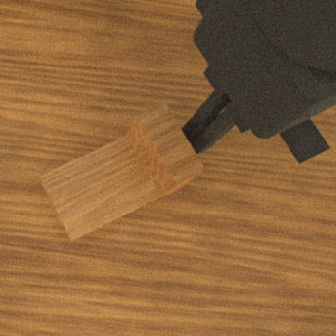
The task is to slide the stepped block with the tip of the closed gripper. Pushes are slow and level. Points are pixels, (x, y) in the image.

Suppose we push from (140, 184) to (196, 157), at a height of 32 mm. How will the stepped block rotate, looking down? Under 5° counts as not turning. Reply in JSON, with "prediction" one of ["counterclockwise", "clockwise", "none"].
{"prediction": "counterclockwise"}
